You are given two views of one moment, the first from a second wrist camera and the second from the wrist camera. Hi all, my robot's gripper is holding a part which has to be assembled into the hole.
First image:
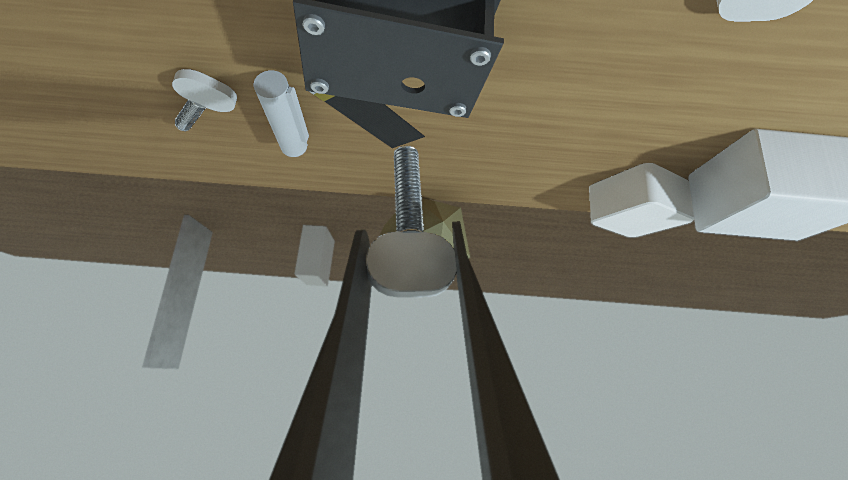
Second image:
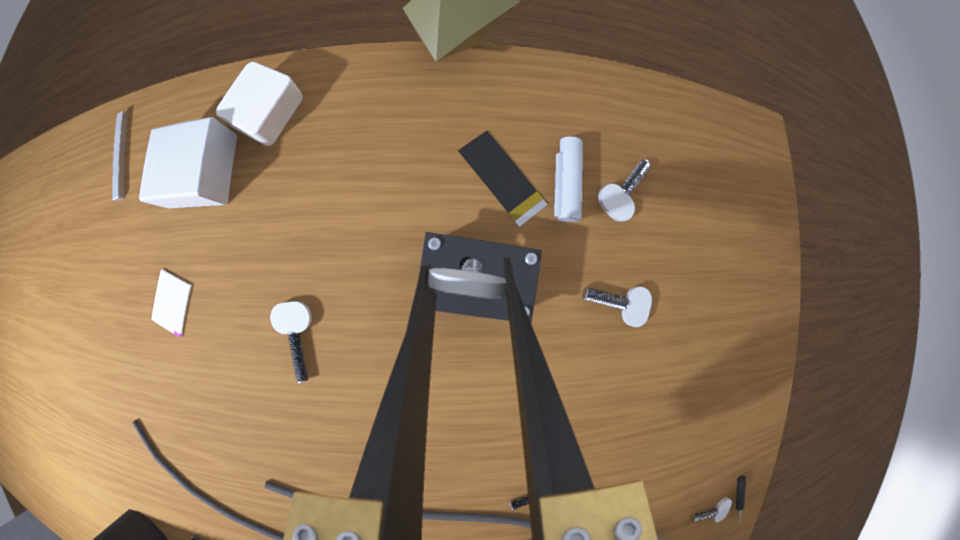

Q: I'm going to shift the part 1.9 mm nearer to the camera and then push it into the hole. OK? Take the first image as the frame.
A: No. That move goes the wrong way. Swing the part's rear end 7° to the left and 9° further from the camera, pivoting on its tip. Move the part 1.9 mm further from the camera. Then guide it straight in.
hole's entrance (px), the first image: [413, 85]
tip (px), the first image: [405, 152]
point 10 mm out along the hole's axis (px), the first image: [410, 110]
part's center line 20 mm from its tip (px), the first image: [408, 206]
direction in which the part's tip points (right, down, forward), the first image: [-0.06, -0.89, 0.45]
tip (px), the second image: [472, 267]
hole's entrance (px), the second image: [467, 264]
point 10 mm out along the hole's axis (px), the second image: [469, 264]
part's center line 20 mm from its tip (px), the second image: [470, 274]
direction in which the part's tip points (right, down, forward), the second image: [0.02, -0.13, 0.99]
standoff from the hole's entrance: 27.4 mm
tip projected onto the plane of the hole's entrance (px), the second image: [467, 268]
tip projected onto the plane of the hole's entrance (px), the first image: [412, 81]

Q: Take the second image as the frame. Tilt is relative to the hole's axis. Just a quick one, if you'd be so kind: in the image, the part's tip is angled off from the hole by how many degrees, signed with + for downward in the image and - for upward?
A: -8°
